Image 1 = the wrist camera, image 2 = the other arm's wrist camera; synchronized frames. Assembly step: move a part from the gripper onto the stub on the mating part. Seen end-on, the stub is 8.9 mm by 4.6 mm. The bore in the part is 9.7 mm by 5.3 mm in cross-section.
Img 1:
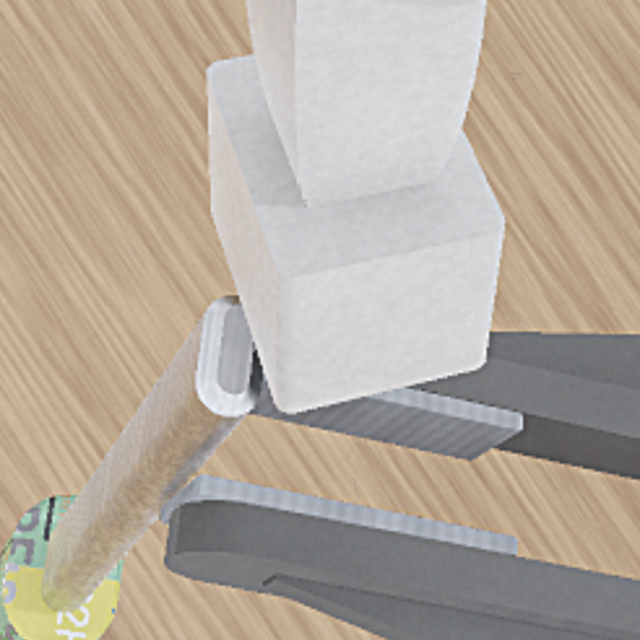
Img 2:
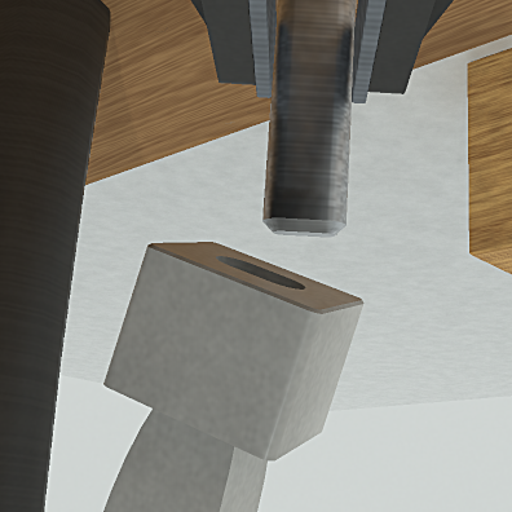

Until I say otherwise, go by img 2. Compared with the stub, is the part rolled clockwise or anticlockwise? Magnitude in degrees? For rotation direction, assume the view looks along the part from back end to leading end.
19° anticlockwise

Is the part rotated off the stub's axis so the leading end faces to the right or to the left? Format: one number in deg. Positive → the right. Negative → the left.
14

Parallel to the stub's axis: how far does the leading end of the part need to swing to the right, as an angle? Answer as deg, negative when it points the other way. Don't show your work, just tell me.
-14

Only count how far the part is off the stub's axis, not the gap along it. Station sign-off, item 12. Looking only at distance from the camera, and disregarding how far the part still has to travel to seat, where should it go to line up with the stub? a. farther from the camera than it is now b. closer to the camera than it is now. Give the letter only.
a

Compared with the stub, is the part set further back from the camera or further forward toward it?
Further forward

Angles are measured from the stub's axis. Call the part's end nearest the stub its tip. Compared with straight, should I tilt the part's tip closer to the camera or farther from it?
Farther from the camera.

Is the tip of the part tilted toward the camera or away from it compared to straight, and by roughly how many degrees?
Toward the camera, 18°
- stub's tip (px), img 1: (236, 349)
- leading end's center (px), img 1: (344, 285)
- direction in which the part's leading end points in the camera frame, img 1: [-0.05, 0.69, 0.72]
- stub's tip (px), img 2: (303, 234)
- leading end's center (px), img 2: (260, 272)
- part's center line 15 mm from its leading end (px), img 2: (214, 415)
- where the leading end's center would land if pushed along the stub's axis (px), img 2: (264, 221)
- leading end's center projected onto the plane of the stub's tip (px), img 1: (321, 311)

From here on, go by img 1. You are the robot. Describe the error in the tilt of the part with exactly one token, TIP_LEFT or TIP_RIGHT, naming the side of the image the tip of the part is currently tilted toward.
TIP_RIGHT

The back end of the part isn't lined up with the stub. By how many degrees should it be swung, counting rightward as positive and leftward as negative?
+16°
